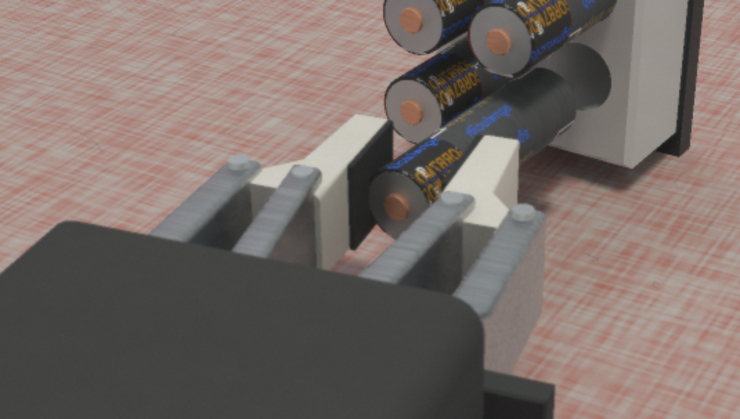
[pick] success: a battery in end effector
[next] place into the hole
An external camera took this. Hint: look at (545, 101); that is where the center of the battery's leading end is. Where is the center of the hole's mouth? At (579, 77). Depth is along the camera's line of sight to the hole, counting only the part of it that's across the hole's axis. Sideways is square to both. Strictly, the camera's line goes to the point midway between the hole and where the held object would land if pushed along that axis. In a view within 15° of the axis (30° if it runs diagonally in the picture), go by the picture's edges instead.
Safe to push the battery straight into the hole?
Yes. It's lined up and straight, so guide it straight in.
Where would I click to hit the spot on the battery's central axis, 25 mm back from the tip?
(493, 138)
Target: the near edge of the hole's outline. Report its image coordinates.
(603, 59)
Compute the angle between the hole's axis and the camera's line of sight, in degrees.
35
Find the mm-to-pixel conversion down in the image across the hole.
3.9
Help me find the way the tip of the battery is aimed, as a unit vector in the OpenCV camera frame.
[0.57, -0.42, 0.71]
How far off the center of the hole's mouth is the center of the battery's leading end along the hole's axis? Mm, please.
18 mm
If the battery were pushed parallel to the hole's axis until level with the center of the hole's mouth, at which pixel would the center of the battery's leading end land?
(579, 77)
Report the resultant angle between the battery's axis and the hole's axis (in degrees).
0
